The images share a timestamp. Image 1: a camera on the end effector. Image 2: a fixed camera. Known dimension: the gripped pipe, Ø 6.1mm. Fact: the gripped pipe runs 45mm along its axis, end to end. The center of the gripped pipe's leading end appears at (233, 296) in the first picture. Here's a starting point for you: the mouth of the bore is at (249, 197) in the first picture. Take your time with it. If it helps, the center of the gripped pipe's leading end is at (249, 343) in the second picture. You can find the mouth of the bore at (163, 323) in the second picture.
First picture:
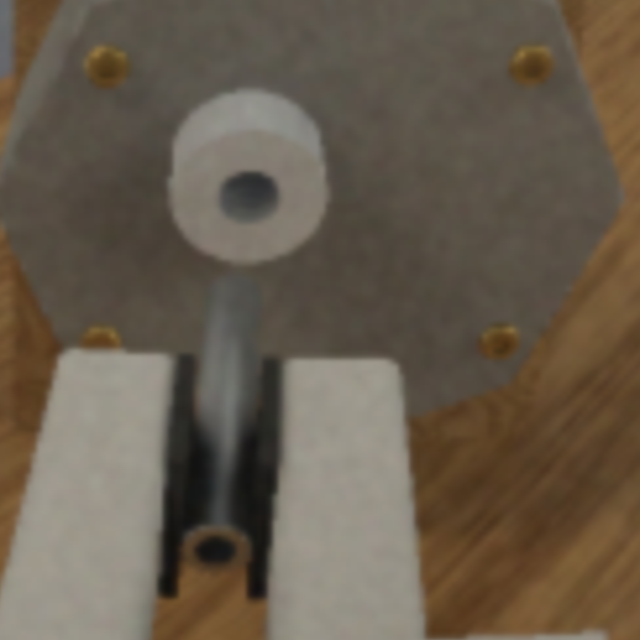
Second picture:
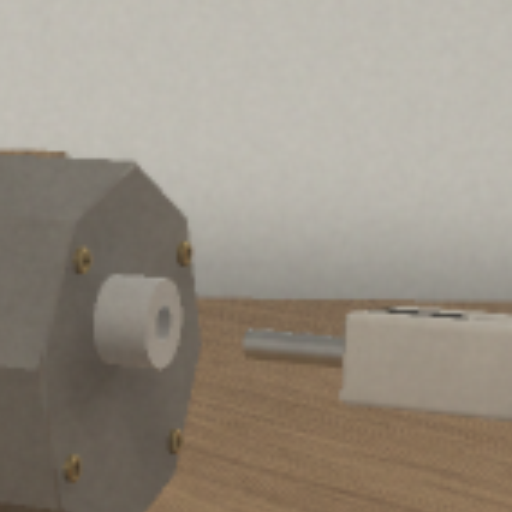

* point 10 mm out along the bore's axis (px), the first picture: (250, 237)
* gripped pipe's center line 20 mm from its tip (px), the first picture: (227, 395)
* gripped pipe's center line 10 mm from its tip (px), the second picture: (295, 348)
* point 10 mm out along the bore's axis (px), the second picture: (208, 327)
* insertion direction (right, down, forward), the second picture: [-0.87, -0.06, 0.50]
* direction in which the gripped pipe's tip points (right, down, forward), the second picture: [-0.85, -0.06, 0.53]
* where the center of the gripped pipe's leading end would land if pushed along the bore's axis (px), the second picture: (159, 335)
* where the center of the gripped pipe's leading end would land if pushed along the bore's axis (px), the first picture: (232, 214)
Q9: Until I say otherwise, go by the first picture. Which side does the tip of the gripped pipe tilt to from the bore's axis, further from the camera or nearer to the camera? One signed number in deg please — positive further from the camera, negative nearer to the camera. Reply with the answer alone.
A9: 0
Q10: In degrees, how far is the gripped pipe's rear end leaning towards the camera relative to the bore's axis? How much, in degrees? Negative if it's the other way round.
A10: 0
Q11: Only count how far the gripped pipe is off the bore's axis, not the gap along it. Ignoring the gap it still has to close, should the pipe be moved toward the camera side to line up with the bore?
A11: Yes
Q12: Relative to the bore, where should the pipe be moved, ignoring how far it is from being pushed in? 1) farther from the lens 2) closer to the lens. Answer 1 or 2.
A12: 2
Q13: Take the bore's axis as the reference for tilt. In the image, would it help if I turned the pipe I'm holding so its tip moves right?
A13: No
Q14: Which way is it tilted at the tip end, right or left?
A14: right
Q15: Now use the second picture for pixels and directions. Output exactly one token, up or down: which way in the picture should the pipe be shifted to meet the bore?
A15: up
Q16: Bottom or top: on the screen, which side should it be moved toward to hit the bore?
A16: top
